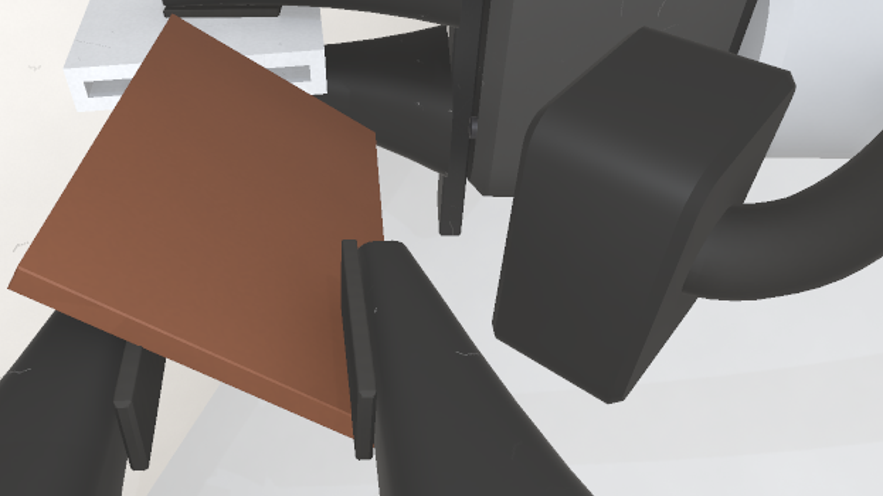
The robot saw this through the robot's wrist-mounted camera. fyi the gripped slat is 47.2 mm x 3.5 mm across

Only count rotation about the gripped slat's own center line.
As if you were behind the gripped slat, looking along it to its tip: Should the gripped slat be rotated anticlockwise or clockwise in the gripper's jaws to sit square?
Anticlockwise

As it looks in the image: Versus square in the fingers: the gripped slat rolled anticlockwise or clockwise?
Clockwise

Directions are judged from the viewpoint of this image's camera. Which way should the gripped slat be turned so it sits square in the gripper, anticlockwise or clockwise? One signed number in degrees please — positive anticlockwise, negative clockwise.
32.0

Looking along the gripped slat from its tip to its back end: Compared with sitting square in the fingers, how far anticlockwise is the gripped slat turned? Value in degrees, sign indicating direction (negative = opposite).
32.0
